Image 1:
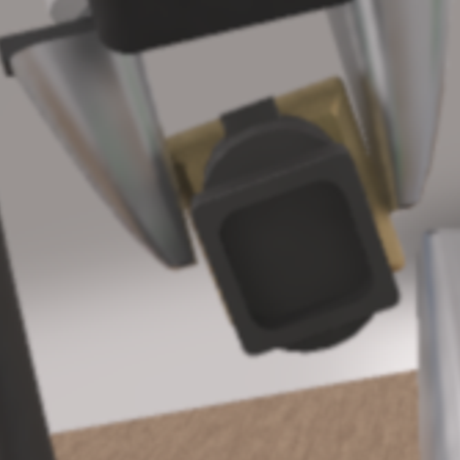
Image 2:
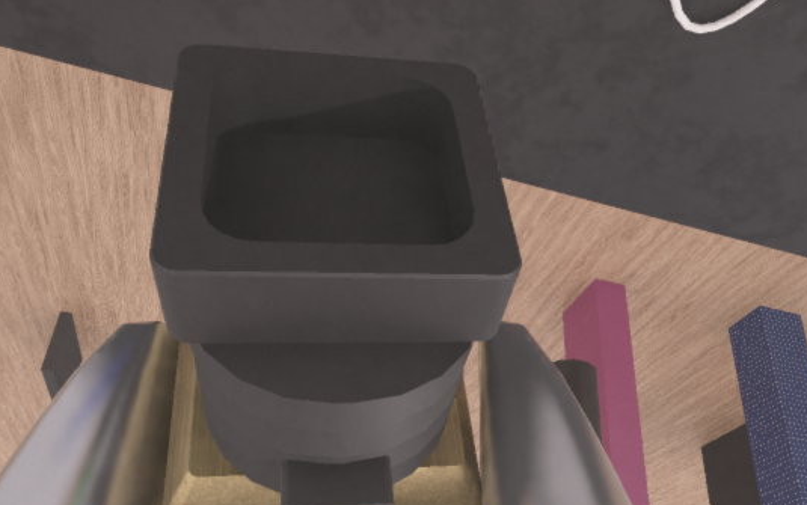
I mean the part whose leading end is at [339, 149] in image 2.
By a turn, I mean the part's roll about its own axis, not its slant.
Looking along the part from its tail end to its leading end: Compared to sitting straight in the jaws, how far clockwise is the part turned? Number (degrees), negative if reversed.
8
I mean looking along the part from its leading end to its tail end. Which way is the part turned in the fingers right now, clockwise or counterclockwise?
counterclockwise
